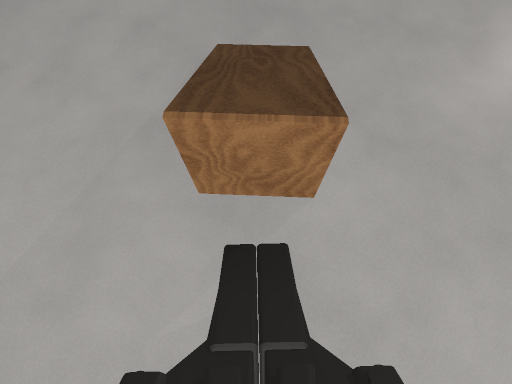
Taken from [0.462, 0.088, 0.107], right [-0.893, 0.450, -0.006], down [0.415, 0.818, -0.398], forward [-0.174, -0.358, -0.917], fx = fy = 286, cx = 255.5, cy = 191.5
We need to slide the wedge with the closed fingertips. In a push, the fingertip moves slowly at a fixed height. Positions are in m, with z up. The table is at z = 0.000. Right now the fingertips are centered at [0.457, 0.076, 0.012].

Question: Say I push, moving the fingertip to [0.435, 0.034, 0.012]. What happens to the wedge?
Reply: It slides along with almost no turn.

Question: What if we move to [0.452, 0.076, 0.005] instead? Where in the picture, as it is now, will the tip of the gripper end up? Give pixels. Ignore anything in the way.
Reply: [267, 269]
